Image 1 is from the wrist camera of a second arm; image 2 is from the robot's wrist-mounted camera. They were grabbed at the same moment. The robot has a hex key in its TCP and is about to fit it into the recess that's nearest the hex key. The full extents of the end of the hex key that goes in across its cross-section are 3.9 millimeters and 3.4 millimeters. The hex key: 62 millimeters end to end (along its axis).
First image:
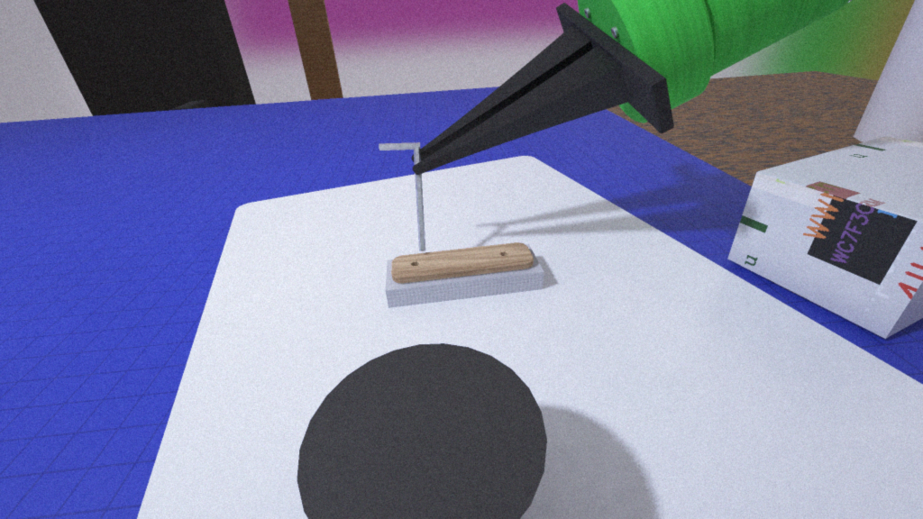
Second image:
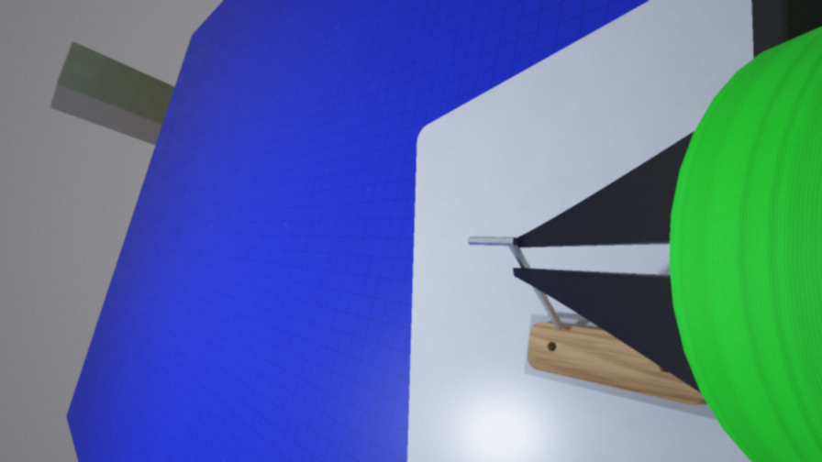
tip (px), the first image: (422, 251)
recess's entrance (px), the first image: (415, 263)
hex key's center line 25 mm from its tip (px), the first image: (420, 207)
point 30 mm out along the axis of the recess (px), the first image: (408, 215)
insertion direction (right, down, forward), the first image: [0.05, 0.86, 0.51]
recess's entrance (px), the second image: (551, 346)
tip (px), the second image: (560, 327)
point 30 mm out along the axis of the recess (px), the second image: (516, 339)
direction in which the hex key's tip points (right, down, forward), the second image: [0.50, 0.70, 0.51]
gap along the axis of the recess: 2.0 mm
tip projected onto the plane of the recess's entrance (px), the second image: (562, 328)
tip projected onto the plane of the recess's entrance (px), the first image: (422, 254)
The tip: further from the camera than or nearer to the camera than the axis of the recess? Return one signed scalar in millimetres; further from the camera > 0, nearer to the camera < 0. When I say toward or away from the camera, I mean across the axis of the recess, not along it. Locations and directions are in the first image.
9.1
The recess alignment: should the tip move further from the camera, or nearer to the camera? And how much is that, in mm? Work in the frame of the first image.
9.1 mm nearer
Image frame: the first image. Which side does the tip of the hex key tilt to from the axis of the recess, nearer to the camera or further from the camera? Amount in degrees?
29° nearer
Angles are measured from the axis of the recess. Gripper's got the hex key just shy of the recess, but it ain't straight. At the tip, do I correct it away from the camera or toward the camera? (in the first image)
Away
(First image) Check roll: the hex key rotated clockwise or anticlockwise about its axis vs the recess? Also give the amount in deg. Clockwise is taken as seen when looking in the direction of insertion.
Can't tell exactly from this view: somewhere between 29° clockwise and 4° anticlockwise. I'd look again from closer, or from another side.
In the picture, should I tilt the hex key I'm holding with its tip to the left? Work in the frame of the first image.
No
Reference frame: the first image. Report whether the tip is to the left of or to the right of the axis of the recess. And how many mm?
5.0 mm right
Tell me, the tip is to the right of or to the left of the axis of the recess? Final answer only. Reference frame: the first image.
right
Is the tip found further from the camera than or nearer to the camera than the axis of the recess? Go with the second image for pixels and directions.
nearer
